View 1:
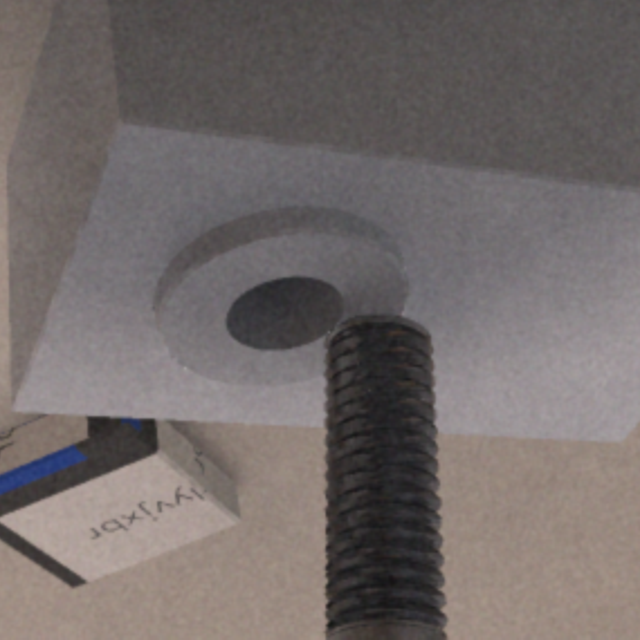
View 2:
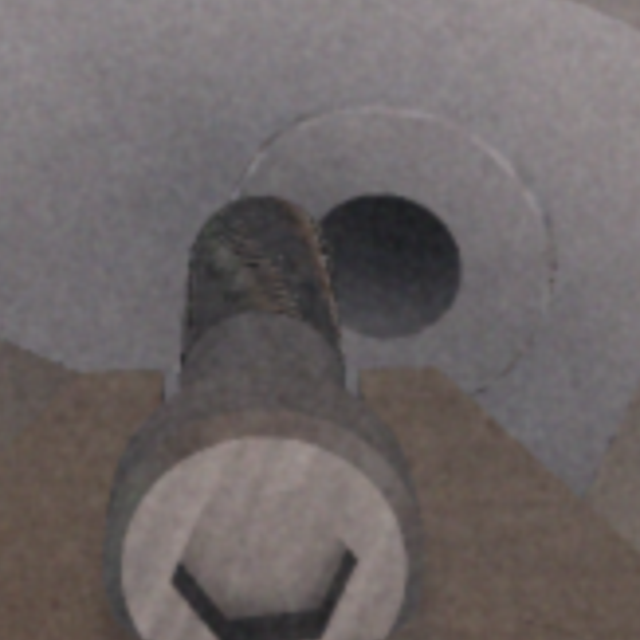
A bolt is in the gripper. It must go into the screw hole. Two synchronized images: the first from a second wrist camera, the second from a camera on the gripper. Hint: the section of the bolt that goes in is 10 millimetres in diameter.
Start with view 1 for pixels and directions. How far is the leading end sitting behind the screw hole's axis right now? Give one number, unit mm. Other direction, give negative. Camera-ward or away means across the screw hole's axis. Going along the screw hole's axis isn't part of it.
2

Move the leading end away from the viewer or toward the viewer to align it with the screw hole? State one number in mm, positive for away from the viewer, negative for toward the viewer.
-2

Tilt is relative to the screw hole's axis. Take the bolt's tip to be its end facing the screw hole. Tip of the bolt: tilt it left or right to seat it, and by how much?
Left by 11°

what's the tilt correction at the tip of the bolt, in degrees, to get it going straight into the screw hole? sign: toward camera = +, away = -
-5°

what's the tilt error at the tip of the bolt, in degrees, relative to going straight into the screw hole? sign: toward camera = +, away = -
+5°
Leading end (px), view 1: (378, 338)
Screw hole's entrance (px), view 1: (285, 314)
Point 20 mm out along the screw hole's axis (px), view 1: (324, 511)
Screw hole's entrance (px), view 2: (383, 267)
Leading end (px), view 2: (261, 262)
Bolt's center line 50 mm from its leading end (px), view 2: (263, 550)
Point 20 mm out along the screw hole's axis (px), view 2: (340, 391)
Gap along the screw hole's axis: 3 mm
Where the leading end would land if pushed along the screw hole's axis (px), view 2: (269, 244)
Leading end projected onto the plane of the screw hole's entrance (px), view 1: (371, 309)

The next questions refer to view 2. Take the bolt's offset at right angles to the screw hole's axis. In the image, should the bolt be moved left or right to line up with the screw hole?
Right
